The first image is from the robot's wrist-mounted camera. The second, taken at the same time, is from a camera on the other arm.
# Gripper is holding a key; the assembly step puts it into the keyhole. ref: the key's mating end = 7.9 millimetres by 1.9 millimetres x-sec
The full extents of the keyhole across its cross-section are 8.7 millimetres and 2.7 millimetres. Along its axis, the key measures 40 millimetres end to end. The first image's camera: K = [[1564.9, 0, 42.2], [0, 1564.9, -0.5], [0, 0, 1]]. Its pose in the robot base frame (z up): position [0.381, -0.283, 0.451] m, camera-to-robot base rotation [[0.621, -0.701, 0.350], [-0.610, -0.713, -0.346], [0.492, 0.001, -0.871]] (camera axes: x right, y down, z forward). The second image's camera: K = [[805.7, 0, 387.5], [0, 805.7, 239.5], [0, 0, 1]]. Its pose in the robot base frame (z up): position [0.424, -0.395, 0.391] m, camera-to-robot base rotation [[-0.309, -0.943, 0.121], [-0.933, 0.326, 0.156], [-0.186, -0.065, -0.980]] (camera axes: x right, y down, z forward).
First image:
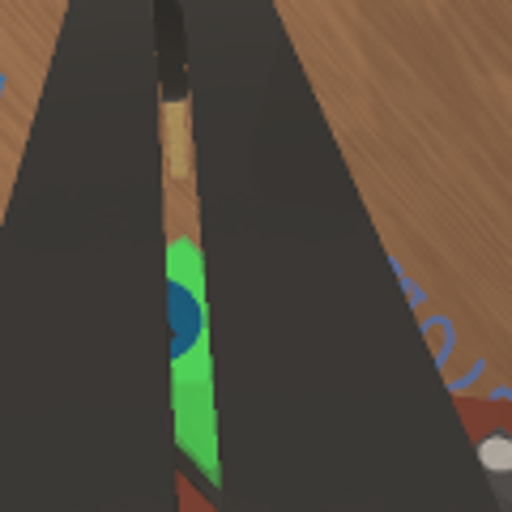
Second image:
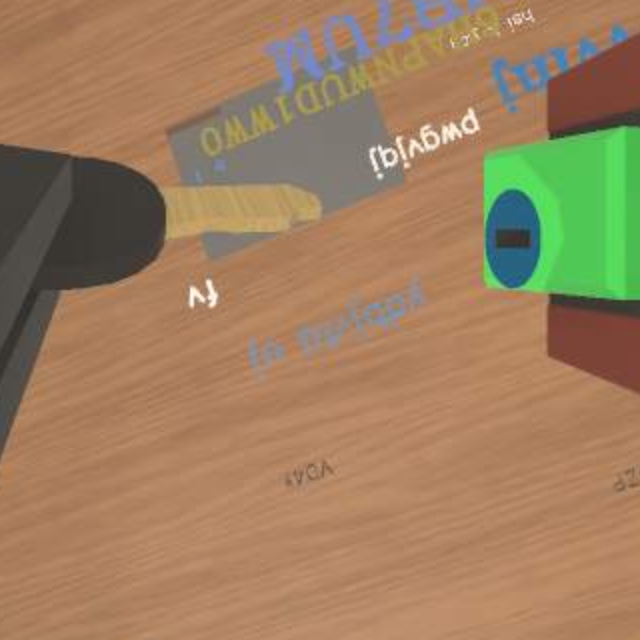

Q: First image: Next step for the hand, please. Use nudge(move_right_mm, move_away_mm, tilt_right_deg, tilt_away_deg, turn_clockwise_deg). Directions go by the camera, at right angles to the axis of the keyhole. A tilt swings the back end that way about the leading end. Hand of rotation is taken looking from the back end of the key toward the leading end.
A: nudge(-3.4, -2.0, 3, 1, -36)
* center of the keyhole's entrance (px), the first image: (149, 318)
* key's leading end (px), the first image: (178, 168)
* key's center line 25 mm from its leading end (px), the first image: (169, 26)
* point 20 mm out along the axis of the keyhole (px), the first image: (150, 226)
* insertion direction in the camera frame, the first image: [0.05, 0.71, 0.70]
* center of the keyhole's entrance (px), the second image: (511, 238)
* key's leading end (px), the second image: (318, 207)
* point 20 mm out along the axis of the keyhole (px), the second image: (381, 238)
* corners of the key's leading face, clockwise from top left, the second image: (316, 195), (322, 206), (319, 219), (314, 208)
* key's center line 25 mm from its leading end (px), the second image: (104, 215)
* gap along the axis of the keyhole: 28.8 mm
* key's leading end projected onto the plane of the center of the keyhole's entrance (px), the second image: (513, 210)
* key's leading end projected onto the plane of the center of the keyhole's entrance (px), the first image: (175, 306)
